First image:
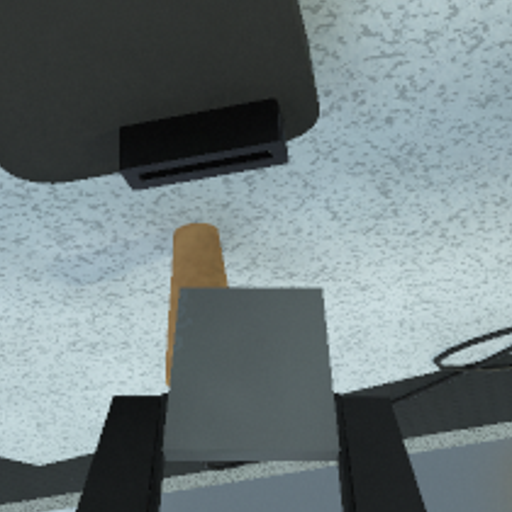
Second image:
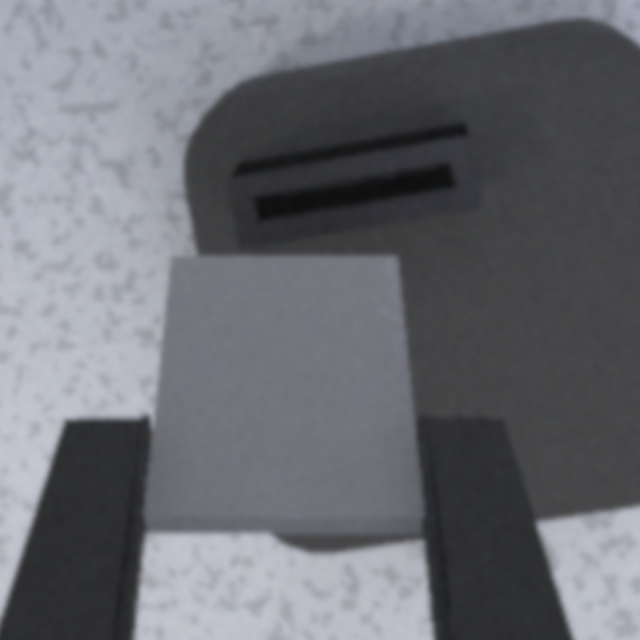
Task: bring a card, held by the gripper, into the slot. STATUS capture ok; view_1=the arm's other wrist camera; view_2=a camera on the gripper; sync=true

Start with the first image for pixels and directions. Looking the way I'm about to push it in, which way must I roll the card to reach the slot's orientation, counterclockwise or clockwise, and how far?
Counterclockwise, 12°.
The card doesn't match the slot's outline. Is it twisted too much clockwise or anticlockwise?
clockwise
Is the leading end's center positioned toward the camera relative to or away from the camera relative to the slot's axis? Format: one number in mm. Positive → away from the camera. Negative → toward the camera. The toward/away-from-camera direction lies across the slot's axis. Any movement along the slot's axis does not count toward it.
-1.4
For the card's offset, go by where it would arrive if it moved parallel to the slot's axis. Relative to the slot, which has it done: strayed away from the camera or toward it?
toward
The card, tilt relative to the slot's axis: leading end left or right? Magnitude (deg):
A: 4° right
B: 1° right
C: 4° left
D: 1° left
A
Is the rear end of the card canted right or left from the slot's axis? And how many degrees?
4° left
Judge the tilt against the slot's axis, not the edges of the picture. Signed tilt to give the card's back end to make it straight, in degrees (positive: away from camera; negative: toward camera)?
+27°
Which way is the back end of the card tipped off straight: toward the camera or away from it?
The back end is tipped toward the camera.
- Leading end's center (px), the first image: (251, 291)
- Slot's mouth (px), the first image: (205, 166)
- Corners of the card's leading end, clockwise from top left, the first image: (179, 287), (322, 287), (322, 296), (180, 296)
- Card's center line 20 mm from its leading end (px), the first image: (251, 386)
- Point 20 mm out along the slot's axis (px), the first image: (212, 268)
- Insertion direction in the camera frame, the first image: [-0.10, -0.78, 0.61]
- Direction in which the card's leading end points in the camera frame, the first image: [0.00, -0.42, 0.91]
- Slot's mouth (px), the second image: (353, 193)
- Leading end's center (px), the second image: (283, 261)
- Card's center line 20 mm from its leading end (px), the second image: (283, 413)
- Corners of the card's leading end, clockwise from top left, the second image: (170, 254), (397, 254), (396, 269), (171, 269)
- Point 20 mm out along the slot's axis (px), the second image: (344, 235)
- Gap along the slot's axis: 25.4 mm
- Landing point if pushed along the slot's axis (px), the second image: (303, 204)
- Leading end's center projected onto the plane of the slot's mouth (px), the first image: (238, 160)
